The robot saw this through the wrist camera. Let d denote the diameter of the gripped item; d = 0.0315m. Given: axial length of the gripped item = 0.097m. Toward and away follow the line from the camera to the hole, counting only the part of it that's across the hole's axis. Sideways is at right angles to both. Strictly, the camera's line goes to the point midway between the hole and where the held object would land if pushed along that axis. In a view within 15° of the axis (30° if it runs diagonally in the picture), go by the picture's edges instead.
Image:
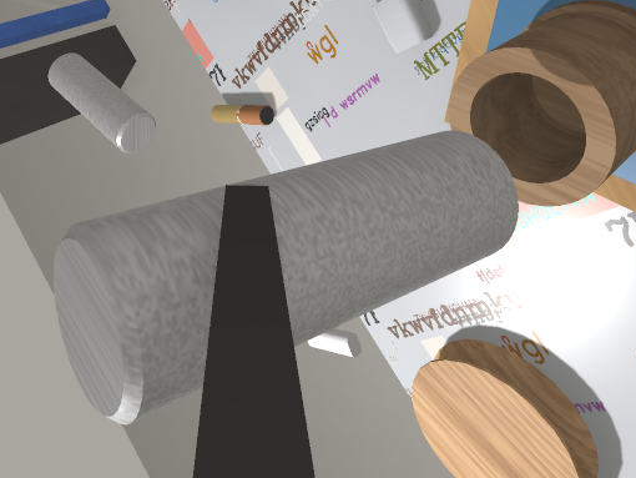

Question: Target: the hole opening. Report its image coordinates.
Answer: x=524, y=128

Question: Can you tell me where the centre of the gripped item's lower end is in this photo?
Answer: x=463, y=192

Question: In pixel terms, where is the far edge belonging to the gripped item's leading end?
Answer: x=428, y=216

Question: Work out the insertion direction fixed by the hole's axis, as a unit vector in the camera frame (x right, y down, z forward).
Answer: [0.74, -0.33, 0.59]

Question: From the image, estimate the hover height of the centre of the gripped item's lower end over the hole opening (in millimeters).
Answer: 30.4

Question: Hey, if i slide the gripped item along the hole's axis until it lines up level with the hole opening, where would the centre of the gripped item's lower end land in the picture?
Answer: x=522, y=146

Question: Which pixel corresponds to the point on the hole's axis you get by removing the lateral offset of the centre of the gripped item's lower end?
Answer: x=464, y=173

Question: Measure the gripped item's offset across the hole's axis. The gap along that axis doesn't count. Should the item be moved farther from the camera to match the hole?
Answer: No

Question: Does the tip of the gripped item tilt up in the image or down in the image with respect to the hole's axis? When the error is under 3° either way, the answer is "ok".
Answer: down

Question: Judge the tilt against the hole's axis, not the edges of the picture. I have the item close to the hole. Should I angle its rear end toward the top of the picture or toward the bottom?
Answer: Bottom

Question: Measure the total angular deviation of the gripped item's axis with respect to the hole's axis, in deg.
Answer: 12
